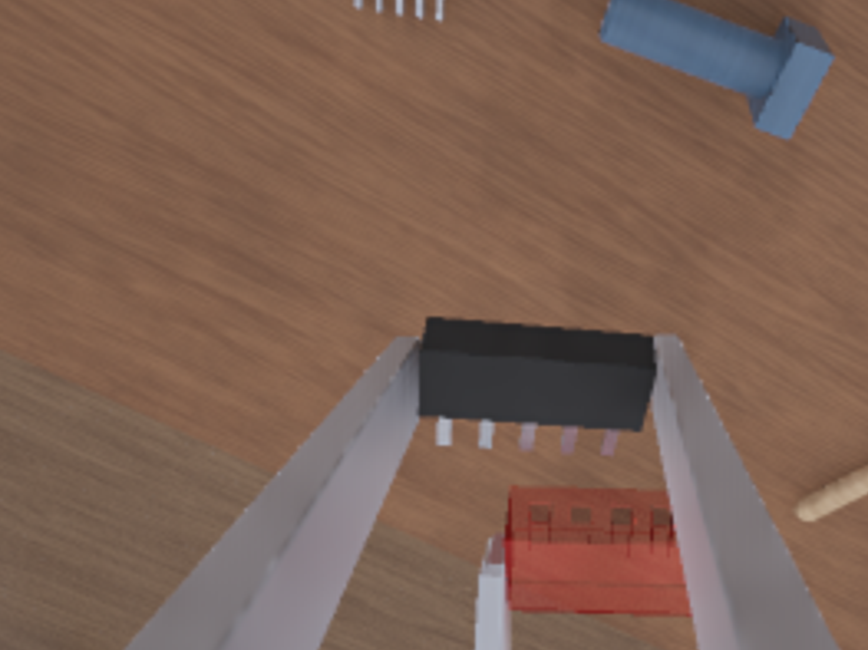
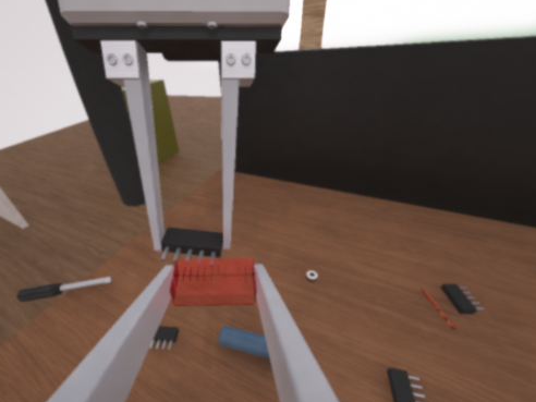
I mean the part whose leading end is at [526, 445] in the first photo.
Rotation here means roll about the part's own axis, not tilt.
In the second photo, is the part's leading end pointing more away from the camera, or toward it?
Toward
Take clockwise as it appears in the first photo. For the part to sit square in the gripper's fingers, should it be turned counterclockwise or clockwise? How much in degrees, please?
Clockwise, 2°
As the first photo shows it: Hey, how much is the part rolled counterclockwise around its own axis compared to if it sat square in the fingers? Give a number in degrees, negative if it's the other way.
2
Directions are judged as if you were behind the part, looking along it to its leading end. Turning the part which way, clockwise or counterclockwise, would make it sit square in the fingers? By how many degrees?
Clockwise, 2°
